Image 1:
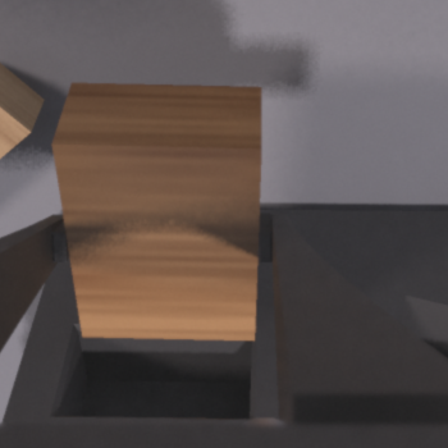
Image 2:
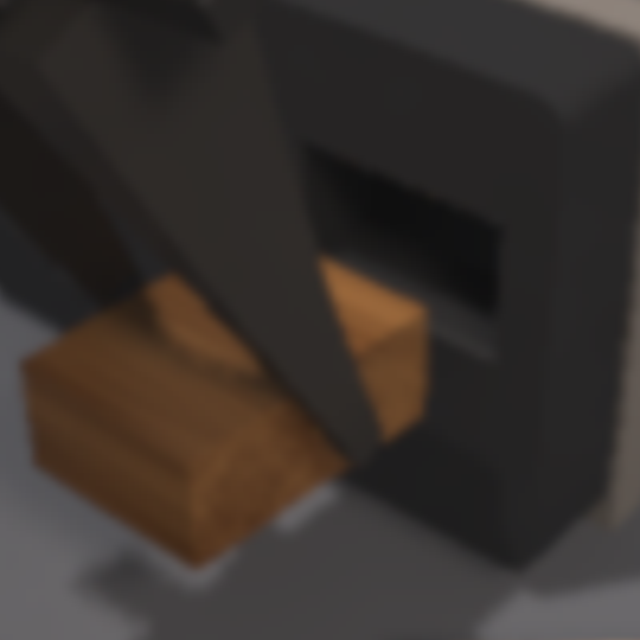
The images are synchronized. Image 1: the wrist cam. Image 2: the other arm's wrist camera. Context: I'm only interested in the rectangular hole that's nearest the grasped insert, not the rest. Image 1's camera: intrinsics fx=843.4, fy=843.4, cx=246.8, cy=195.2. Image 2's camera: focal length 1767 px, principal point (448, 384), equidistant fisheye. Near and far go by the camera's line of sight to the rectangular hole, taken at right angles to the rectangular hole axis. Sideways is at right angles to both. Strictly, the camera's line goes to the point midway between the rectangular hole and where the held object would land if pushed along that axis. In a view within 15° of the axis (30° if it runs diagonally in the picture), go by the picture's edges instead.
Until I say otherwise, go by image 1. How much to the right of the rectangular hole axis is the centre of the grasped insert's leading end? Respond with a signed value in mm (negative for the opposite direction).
+3.9
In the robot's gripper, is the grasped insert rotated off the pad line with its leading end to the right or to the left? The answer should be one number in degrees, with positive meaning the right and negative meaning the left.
-1.7
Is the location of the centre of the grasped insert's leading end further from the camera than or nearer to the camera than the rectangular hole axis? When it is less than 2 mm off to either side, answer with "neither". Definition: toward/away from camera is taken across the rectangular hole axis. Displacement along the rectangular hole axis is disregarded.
Further
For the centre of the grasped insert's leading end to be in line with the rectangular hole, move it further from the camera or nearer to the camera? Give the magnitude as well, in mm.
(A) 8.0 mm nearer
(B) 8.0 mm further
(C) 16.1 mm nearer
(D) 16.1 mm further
A
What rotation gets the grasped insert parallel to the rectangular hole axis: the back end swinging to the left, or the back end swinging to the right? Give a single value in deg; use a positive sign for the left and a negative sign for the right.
+1.4
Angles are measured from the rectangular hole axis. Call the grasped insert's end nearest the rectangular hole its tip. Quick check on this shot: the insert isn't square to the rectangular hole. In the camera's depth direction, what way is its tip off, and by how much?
Away from the camera, 1.8°
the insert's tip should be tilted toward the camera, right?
yes
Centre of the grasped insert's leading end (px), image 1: (172, 304)
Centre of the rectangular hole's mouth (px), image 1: (158, 369)
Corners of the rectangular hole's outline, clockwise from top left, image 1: (77, 327), (252, 329), (249, 415), (56, 412)
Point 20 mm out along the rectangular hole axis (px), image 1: (150, 296)
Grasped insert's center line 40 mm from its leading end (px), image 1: (163, 140)
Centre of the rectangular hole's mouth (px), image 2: (393, 248)
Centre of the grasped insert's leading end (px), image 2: (338, 319)
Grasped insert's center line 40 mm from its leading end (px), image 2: (135, 446)
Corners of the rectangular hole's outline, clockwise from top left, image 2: (298, 143), (497, 229), (490, 355), (300, 264)
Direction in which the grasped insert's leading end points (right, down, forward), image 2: [0.63, -0.44, 0.64]
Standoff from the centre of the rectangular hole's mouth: 9.5 mm
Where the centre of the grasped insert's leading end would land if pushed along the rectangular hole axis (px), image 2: (379, 290)
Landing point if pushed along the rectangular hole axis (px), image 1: (175, 336)
